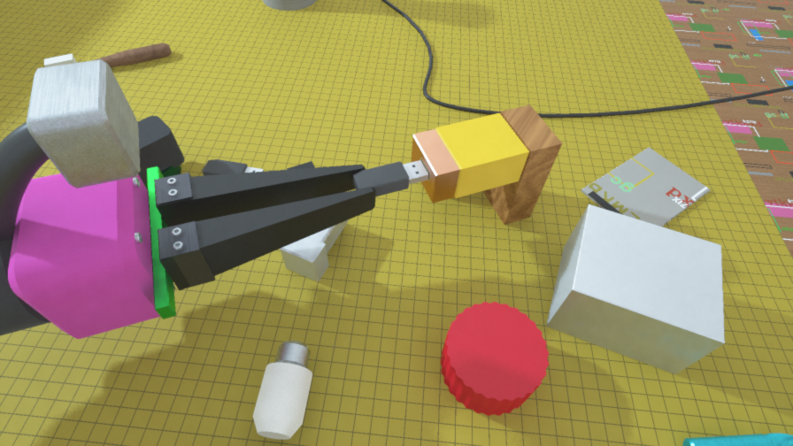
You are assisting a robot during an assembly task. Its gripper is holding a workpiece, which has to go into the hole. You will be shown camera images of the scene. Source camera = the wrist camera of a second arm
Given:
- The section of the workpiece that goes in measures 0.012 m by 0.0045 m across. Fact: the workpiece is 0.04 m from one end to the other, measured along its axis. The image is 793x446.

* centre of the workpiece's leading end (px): [424, 169]
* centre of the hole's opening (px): [424, 169]
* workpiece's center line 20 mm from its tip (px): [391, 178]
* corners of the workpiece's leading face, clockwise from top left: [420, 159], [428, 174], [428, 180], [420, 165]
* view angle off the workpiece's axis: 72°
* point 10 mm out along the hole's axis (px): [408, 173]
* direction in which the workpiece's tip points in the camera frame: [0.94, -0.26, 0.23]

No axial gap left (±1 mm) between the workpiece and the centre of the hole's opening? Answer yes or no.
yes
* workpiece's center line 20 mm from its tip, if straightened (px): [391, 178]
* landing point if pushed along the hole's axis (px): [424, 169]
